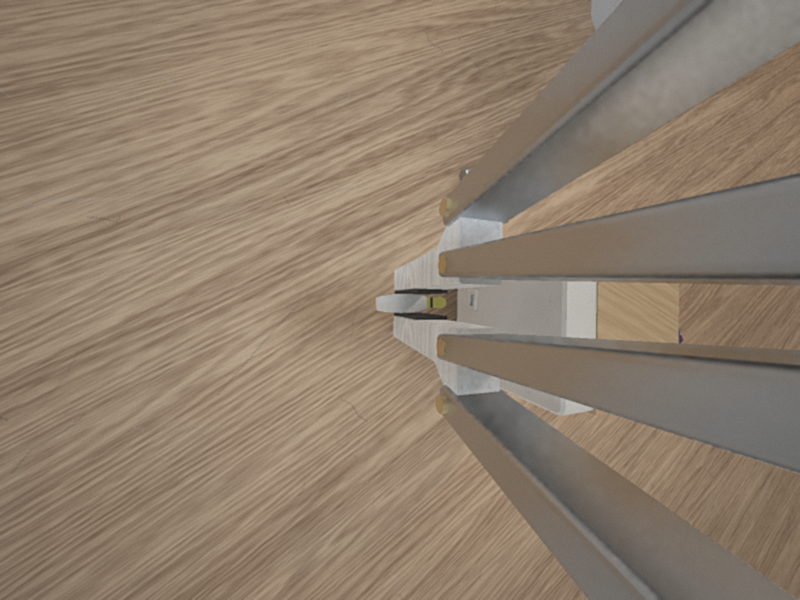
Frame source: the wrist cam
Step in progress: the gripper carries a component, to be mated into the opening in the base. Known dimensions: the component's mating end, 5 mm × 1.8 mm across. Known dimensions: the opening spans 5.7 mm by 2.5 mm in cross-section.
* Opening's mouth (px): (471, 300)
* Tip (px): (445, 302)
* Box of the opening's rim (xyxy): [469, 294, 473, 306]
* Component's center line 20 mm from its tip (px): (406, 303)
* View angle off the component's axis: 60°
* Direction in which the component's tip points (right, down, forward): [0.93, -0.02, 0.36]
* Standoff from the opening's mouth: 12.8 mm
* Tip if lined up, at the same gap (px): (448, 299)
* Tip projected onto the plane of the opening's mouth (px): (468, 302)
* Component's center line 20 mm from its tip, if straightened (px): (406, 301)
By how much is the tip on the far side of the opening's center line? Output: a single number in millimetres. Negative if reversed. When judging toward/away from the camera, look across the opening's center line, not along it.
+2.6
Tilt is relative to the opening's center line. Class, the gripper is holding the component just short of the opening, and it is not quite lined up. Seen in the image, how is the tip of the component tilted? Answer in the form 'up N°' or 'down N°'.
up 2°
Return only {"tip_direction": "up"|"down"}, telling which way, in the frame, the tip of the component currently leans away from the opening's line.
{"tip_direction": "up"}
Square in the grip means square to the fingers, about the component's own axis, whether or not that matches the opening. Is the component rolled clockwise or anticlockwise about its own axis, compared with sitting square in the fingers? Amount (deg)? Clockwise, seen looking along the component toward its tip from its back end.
Unclear from this view: somewhere between 19° clockwise and 20° anticlockwise. A closer look or another angle would help.
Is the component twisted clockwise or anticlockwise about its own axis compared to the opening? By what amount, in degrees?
Unclear from this view: probably between 14° clockwise and 25° anticlockwise. A closer look or another angle would help.
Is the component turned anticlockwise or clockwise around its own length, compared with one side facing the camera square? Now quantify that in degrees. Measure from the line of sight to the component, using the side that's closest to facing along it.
Hard to tell from this view: somewhere between 17° clockwise and 22° anticlockwise. A closer look or another angle would help.
